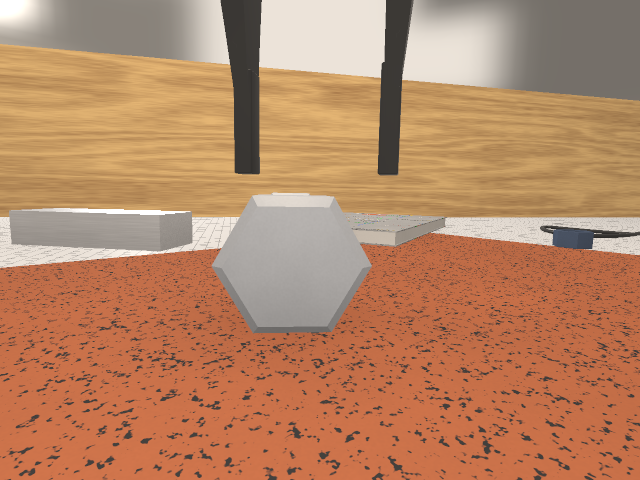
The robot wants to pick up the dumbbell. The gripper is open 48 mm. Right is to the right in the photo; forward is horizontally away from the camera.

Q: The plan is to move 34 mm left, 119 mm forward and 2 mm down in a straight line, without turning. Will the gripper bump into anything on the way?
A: No.
